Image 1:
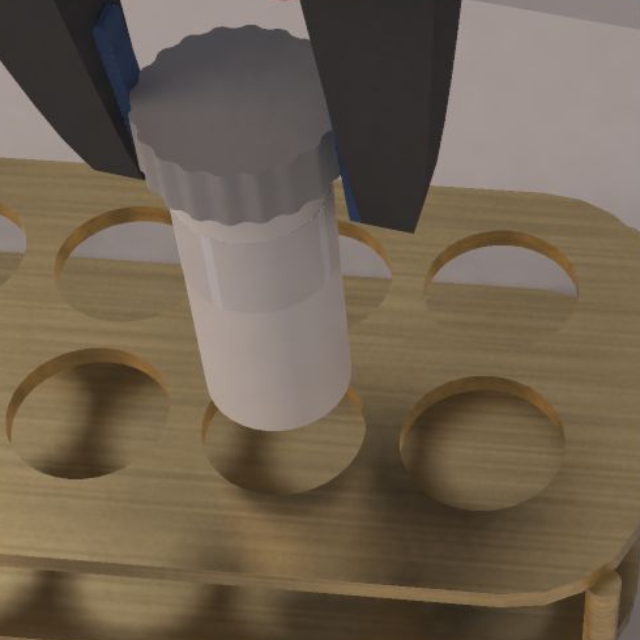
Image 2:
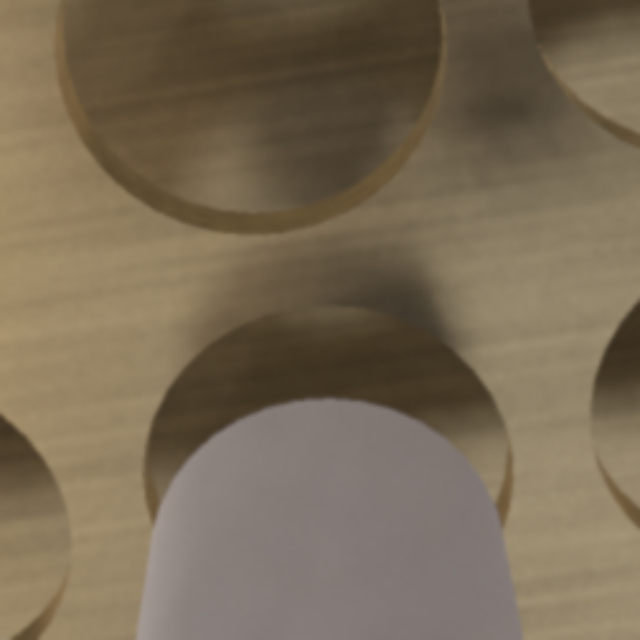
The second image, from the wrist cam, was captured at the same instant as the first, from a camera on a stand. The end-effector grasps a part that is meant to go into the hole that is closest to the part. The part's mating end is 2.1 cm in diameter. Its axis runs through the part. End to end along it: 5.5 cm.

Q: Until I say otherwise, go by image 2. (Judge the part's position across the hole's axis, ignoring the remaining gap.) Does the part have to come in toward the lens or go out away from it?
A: out
